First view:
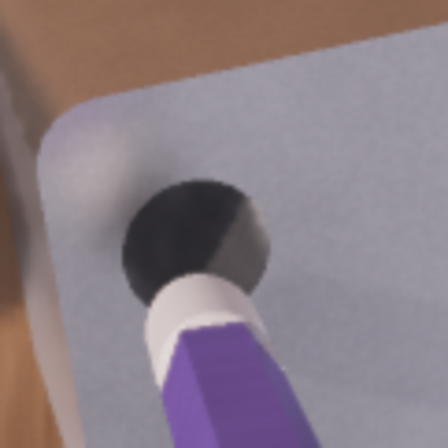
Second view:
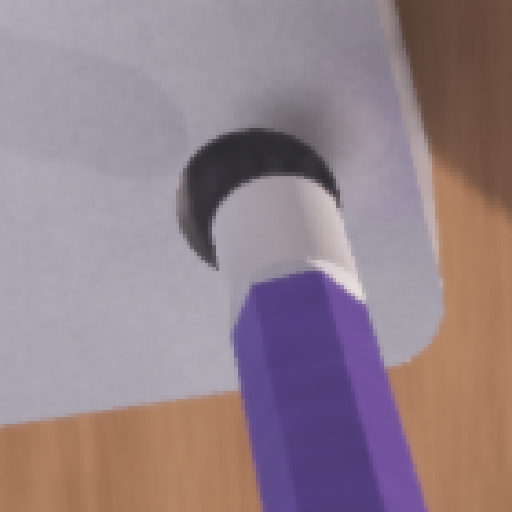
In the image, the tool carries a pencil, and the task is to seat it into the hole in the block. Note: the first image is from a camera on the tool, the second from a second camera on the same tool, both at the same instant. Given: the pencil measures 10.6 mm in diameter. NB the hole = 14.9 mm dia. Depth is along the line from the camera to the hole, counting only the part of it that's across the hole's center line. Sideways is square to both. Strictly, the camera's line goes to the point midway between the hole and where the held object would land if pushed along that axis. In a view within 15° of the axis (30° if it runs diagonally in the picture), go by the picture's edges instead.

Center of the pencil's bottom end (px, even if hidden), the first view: (203, 331)
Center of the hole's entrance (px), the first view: (196, 250)
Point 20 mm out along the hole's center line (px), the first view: (268, 382)
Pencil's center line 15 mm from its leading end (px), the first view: (225, 391)
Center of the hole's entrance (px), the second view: (257, 206)
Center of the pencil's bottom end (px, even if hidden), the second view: (274, 219)
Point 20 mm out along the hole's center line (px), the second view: (238, 294)
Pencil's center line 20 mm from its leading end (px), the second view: (312, 381)
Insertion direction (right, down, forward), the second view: [0.25, -0.31, 0.92]
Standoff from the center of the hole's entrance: 9.4 mm
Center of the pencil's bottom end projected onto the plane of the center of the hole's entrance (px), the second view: (280, 182)
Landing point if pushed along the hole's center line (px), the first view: (173, 273)
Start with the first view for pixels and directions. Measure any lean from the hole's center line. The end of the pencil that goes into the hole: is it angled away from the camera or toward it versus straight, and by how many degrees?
Away from the camera, 20°
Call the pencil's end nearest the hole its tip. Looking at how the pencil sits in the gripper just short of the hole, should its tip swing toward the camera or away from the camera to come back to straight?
Its tip should swing 20° toward the camera.
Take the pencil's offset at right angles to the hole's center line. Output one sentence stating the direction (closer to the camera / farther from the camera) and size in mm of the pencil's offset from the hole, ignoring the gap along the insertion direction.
The pencil is 1.0 mm farther from the camera.
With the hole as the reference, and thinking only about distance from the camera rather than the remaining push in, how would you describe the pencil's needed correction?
Closer to the camera
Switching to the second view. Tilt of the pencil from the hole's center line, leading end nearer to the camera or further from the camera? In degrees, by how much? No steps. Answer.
Nearer, 14°
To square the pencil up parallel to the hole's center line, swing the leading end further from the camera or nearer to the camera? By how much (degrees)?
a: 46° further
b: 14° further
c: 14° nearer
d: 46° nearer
b
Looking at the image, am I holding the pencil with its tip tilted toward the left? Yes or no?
Yes
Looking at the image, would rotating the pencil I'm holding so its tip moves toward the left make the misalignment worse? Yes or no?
Yes
